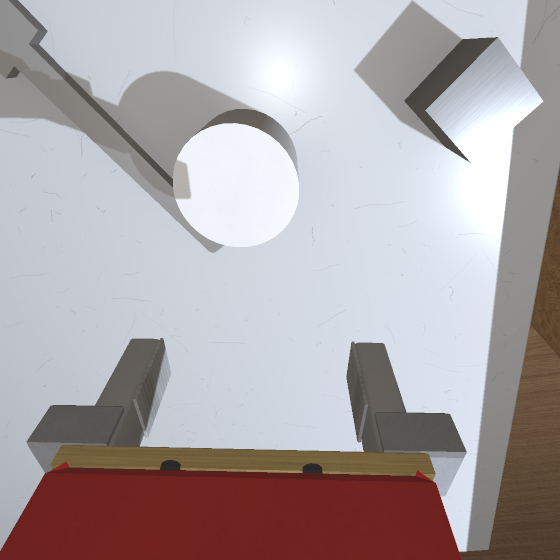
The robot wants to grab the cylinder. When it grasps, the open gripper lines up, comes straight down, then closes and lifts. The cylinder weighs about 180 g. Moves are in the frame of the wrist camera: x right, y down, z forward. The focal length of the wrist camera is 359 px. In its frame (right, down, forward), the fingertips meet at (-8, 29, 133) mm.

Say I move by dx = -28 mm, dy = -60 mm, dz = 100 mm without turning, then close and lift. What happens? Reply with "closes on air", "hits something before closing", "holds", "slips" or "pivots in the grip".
hits something before closing

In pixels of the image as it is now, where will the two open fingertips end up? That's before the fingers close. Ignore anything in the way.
(172, 231) and (275, 232)

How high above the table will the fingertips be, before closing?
32 mm

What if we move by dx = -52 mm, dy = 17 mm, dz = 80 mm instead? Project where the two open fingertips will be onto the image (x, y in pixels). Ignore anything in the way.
(121, 355) and (233, 358)

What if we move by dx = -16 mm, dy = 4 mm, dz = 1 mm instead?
(125, 366) and (303, 370)
